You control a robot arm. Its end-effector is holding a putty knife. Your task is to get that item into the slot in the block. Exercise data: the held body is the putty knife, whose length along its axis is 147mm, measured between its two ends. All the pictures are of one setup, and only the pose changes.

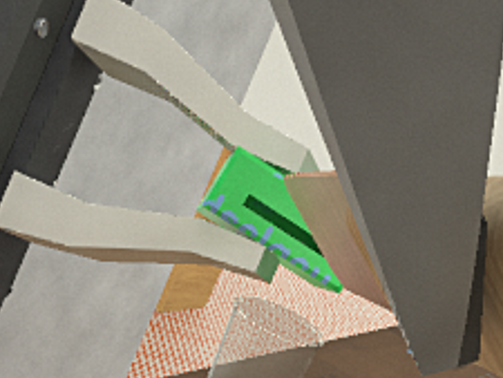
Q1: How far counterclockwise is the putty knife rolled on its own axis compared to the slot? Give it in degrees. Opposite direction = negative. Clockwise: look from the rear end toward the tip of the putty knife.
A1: -28
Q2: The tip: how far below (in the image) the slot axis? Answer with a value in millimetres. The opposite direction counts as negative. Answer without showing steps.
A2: 1
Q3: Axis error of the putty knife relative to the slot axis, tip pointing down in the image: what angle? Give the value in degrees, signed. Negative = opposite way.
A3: -3
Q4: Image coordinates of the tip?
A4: (311, 230)
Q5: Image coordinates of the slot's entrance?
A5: (289, 227)
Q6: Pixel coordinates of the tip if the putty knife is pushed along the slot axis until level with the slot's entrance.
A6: (278, 232)
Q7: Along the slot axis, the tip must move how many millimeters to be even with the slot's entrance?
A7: Hard to tell when looking along the axis: roughly 44 to 72 mm. A side view would settle it.

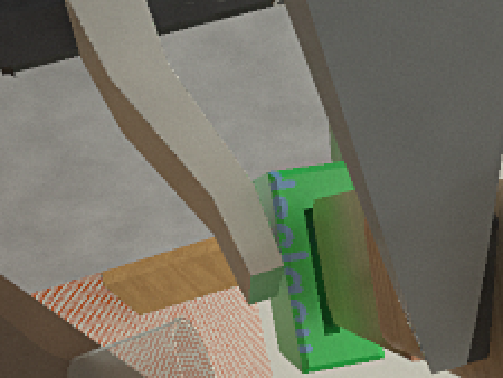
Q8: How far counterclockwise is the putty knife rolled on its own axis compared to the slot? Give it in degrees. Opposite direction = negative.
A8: 0
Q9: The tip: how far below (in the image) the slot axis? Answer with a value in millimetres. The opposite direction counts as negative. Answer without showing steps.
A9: -2
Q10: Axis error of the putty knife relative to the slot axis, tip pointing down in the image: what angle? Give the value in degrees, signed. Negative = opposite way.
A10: 0
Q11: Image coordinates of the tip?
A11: (322, 261)
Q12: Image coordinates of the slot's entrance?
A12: (322, 271)
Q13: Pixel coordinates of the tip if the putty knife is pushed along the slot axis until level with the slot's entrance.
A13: (320, 260)
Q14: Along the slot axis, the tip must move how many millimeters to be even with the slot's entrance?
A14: Hard to tell when looking along the axis: roughly 0 to 12 mm. A side view would settle it.

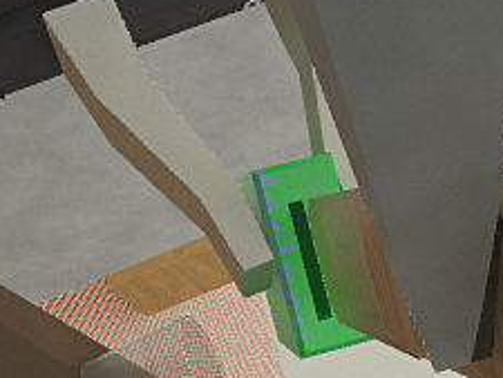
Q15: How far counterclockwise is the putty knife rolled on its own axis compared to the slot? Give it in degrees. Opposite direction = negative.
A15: 0
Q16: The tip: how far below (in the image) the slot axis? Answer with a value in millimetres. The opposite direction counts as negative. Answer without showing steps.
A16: -1
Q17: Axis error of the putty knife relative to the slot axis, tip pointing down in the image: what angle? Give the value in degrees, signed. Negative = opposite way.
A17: 0
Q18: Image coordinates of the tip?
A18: (320, 259)
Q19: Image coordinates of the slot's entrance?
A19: (310, 261)
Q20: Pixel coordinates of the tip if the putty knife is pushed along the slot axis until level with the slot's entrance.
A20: (310, 258)
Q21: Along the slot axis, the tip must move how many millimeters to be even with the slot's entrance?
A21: Hard to tell when looking along the axis: roughly 1 to 25 mm. A side view would settle it.

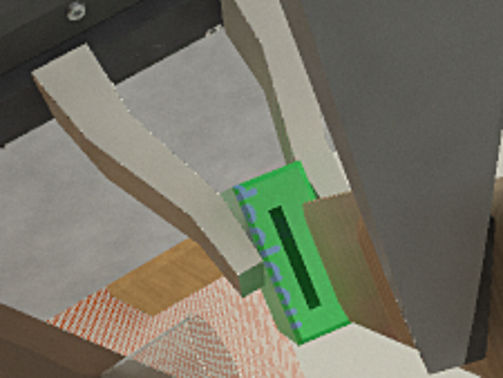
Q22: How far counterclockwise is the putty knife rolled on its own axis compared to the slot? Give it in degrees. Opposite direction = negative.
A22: 0
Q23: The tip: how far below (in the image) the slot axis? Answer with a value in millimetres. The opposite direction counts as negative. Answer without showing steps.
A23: 0
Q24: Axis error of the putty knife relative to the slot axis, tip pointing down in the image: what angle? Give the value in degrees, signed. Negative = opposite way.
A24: 0
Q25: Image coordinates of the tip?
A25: (324, 260)
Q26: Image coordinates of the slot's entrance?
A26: (295, 258)
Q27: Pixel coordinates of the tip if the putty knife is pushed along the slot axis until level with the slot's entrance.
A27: (294, 256)
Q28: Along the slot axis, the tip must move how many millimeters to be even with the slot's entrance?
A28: Hard to tell when looking along the axis: roughly 29 to 56 mm. A side view would settle it.

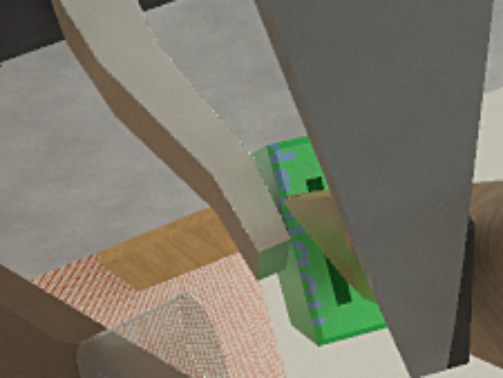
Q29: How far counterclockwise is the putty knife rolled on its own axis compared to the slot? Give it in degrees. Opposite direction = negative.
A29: 25
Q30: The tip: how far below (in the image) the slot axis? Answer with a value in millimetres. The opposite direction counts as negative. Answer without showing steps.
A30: 1
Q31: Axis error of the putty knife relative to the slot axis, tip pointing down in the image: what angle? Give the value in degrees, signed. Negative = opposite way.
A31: 0
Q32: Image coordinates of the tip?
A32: (320, 246)
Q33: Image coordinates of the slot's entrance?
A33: (329, 242)
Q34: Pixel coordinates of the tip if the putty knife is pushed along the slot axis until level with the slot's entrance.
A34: (320, 246)
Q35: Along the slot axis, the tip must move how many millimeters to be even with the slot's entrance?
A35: Hard to tell when looking along the axis: roughly 0 to 10 mm. A side view would settle it.

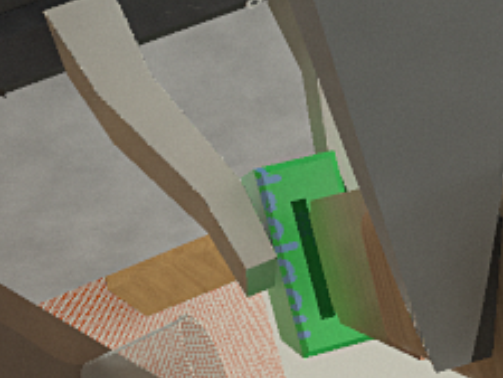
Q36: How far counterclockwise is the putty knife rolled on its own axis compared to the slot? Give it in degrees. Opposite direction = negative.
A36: 0
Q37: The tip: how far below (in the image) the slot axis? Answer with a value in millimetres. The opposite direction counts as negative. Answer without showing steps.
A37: 0
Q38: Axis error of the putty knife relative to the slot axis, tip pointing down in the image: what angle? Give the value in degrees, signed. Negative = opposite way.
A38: 0
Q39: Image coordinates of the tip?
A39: (323, 261)
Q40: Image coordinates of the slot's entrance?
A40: (313, 259)
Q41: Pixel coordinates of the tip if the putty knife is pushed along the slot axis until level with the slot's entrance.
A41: (313, 259)
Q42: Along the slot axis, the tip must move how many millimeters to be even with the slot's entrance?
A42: Hard to tell when looking along the axis: roughly 0 to 23 mm. A side view would settle it.

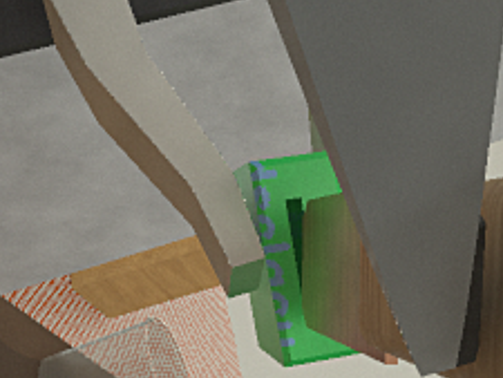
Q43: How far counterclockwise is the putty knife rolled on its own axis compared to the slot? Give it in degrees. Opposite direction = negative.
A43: -10
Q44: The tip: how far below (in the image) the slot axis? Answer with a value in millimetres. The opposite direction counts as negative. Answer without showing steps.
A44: 0
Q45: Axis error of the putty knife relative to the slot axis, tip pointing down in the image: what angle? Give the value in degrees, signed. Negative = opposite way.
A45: 0
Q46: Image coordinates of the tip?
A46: (304, 263)
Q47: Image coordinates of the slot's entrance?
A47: (304, 263)
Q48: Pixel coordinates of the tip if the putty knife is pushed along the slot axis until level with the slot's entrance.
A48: (304, 263)
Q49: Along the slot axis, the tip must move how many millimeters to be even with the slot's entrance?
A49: Hard to tell when looking along the axis: roughly 0 to 10 mm. A side view would settle it.

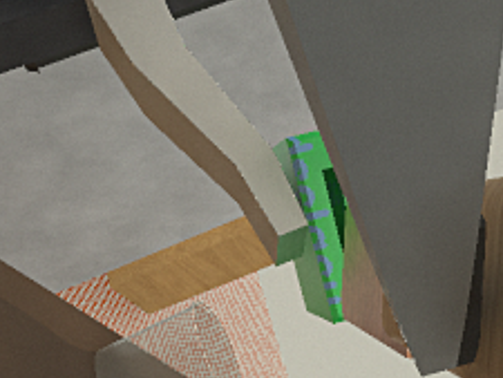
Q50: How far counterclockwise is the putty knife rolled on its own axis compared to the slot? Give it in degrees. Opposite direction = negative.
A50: -18
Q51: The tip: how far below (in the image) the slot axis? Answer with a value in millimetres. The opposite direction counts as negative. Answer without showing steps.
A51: 6
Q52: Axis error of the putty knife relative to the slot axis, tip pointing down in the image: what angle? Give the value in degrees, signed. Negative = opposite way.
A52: -1
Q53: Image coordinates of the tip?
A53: (345, 255)
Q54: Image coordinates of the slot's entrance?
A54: (343, 226)
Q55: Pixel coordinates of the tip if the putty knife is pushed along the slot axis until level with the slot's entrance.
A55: (330, 254)
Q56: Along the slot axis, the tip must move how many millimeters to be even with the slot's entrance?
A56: Hard to tell when looking along the axis: roughly 5 to 29 mm. A side view would settle it.
